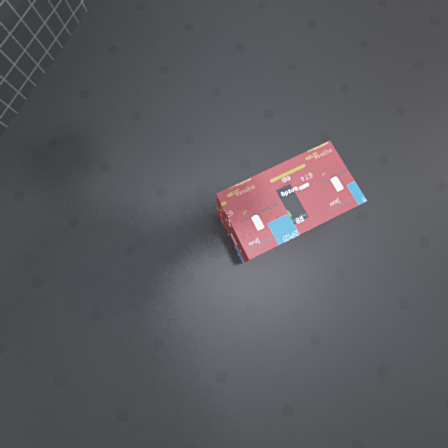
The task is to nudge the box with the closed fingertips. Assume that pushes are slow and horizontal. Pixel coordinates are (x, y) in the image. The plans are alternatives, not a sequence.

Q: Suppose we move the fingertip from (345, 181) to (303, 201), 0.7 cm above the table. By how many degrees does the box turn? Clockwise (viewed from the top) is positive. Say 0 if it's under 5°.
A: 0

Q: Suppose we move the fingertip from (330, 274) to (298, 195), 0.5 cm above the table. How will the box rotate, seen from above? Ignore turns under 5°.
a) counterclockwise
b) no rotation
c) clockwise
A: a

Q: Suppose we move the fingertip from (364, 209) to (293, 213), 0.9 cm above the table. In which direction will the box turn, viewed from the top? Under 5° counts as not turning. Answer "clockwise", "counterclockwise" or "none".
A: none
